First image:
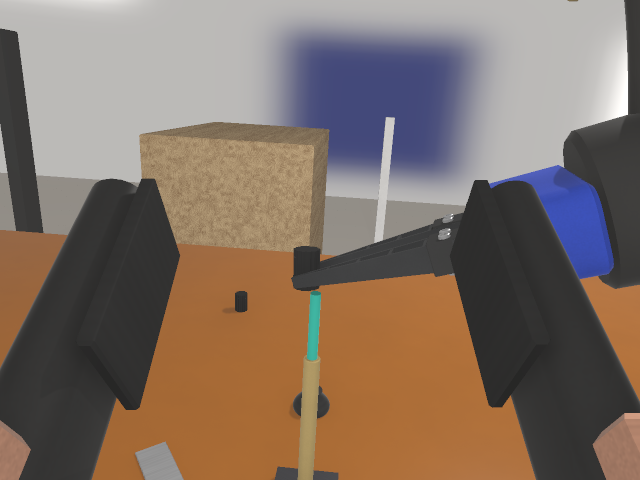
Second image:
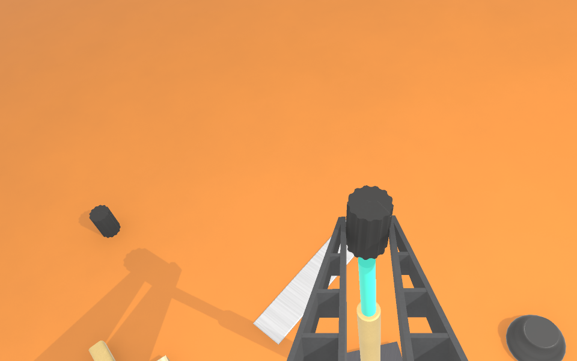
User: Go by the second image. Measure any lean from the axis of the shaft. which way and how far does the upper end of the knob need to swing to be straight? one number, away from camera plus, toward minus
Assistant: -4°

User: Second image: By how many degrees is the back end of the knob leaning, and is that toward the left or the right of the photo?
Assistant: 5°, toward the right.

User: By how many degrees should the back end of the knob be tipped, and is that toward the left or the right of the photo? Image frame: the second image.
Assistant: 5°, toward the left.

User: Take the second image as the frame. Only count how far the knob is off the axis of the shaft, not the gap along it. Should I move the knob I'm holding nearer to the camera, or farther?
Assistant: I should move it nearer.

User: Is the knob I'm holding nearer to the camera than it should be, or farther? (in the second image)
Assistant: It's farther than it should be.
